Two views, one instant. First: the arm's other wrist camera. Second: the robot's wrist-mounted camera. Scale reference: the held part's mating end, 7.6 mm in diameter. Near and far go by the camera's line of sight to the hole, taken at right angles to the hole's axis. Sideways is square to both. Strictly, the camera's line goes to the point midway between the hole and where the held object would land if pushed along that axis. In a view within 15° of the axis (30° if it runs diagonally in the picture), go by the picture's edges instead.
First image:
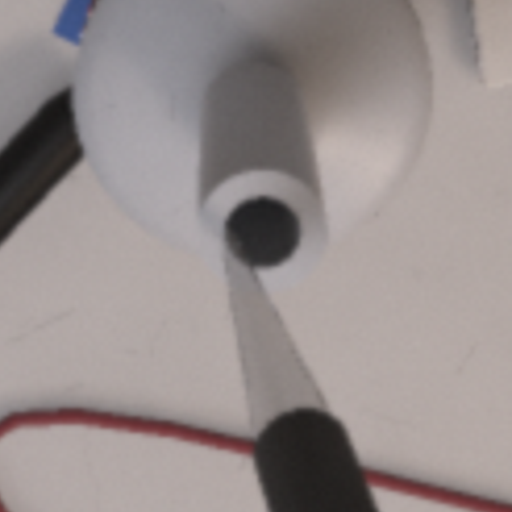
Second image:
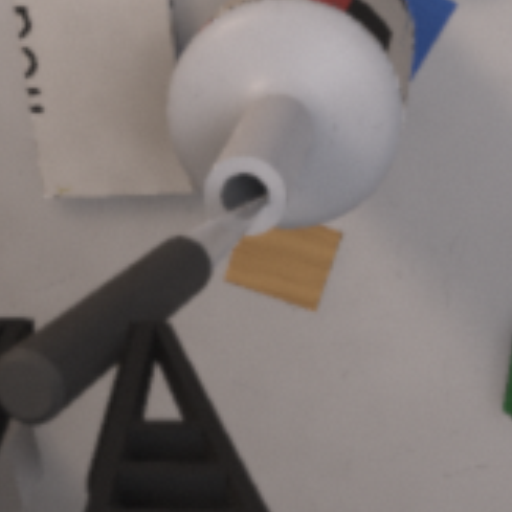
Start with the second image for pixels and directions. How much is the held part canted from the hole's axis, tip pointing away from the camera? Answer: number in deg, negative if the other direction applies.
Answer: +2

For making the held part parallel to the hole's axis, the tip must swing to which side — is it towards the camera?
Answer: Yes

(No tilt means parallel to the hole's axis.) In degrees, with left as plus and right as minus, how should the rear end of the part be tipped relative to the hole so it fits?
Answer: -9°

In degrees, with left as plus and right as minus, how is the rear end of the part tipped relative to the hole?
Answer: +9°

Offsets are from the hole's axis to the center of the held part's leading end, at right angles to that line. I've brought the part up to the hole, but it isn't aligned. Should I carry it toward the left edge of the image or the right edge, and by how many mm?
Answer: The left edge, 3.5 mm

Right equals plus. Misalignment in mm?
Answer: 3.5 mm

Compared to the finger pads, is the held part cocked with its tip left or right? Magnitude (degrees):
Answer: 13° right
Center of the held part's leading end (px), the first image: x=226, y=234
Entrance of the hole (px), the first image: x=262, y=232
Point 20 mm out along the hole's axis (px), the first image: x=267, y=306
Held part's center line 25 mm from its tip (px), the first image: x=265, y=348
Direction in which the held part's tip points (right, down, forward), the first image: [-0.21, -0.35, 0.91]
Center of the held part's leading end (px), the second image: x=267, y=198
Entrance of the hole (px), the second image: x=244, y=196
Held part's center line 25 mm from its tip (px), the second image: x=222, y=234
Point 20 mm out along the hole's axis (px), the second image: x=225, y=237
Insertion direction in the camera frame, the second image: [0.10, -0.18, 0.98]
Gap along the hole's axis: 0.3 mm
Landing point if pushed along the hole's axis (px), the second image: x=267, y=198
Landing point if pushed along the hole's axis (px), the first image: x=226, y=233
